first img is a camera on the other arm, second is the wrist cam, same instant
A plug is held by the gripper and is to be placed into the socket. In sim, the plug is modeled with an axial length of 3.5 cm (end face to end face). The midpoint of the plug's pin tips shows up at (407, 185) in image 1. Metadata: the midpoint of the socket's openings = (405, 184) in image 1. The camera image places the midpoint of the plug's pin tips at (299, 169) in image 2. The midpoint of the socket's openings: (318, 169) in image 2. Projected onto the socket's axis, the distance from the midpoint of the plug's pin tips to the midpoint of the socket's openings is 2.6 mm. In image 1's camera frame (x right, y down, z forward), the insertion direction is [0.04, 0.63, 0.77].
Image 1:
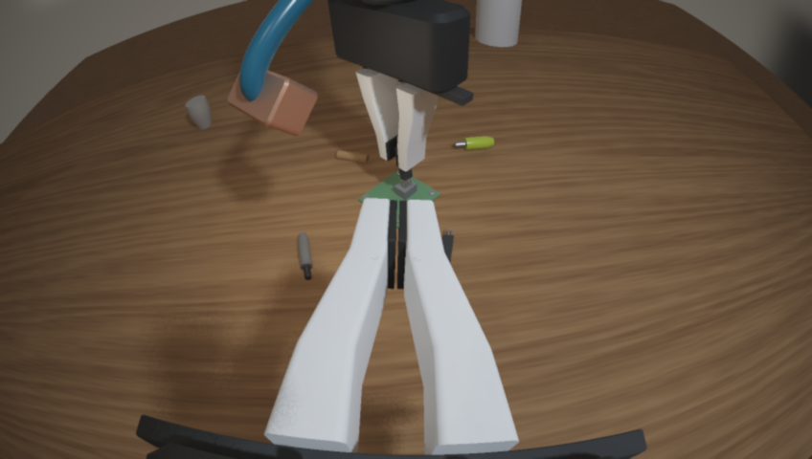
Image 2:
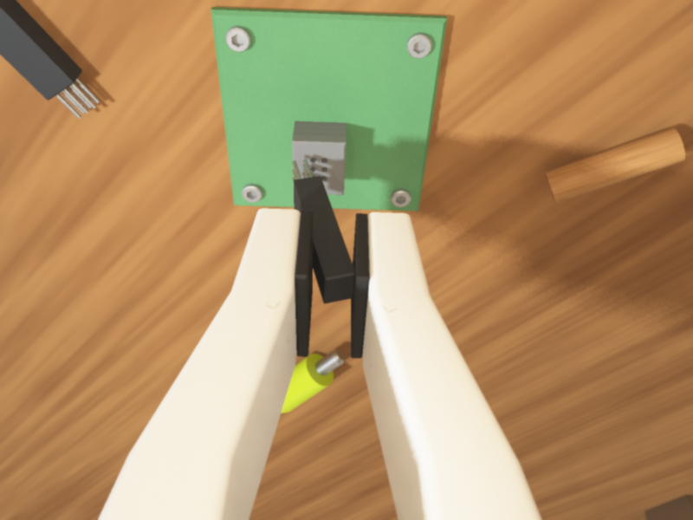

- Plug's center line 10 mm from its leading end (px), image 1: (406, 175)
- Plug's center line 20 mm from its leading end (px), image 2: (320, 233)
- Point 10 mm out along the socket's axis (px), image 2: (317, 195)
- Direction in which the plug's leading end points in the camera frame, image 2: [-0.27, -0.76, 0.58]
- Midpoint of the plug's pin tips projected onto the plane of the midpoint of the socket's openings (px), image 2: (300, 163)
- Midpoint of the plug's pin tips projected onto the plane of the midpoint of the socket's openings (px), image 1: (408, 187)

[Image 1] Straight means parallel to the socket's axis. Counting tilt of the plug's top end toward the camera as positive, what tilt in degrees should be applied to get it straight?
18°

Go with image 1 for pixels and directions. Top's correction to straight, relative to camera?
18° toward the camera.

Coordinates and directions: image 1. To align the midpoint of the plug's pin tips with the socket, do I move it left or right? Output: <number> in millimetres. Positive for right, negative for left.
-2

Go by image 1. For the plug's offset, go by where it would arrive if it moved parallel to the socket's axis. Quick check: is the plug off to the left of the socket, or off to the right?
It's off to the right.

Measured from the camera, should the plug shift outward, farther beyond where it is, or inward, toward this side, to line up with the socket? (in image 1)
Outward

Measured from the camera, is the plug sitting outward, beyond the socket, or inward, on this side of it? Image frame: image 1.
Inward

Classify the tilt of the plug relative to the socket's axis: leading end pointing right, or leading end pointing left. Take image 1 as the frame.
Right

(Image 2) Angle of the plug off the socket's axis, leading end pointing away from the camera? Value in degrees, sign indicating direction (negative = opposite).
-8

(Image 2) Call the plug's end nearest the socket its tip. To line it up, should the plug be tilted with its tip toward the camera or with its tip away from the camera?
Tilt it 8° with its tip away from the camera.
